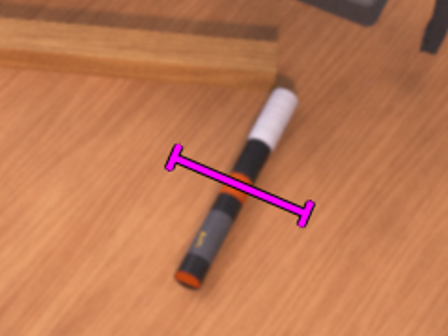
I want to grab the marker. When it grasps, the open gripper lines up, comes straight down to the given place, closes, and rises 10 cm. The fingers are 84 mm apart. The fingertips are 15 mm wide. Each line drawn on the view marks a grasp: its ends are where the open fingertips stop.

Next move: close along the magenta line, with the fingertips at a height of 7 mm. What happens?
It's held firmly, and lifts cleanly.
